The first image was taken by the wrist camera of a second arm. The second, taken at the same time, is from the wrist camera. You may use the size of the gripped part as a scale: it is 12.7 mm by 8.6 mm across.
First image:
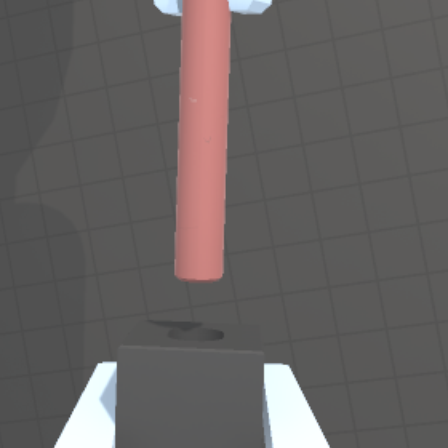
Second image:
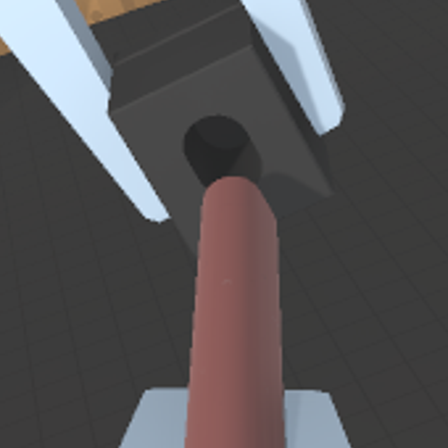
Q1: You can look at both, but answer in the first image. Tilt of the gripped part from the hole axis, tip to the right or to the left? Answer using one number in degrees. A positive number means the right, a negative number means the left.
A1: 0
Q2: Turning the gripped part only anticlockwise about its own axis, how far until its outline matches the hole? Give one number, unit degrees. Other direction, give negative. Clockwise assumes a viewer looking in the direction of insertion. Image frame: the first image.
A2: -1
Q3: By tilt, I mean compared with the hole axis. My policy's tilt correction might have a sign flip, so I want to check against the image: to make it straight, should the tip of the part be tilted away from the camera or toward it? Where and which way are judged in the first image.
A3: The tip should be tilted toward the camera.
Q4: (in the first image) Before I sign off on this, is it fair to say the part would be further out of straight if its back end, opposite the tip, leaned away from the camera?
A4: No
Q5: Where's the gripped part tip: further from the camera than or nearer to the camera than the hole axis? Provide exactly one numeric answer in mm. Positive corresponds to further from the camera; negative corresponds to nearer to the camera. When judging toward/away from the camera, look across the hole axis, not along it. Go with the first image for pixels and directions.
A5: 4.8
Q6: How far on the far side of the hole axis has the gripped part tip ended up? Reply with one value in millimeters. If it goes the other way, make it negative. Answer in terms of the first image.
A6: 4.8
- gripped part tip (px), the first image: x=198, y=276
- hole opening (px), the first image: x=195, y=334
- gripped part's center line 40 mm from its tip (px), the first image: x=205, y=54
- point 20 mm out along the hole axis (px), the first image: x=199, y=219
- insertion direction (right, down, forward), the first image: [-0.03, 1.00, -0.03]
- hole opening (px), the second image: x=222, y=156
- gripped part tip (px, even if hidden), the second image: x=239, y=213
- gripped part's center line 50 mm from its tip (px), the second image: x=236, y=410
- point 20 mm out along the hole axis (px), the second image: x=225, y=224
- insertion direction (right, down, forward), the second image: [-0.04, -0.41, 0.91]
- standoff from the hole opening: 9.5 mm
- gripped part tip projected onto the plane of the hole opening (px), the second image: x=238, y=181
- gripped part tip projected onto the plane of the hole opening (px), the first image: x=197, y=329
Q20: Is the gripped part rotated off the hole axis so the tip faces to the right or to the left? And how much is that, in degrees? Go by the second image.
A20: right, 2 degrees
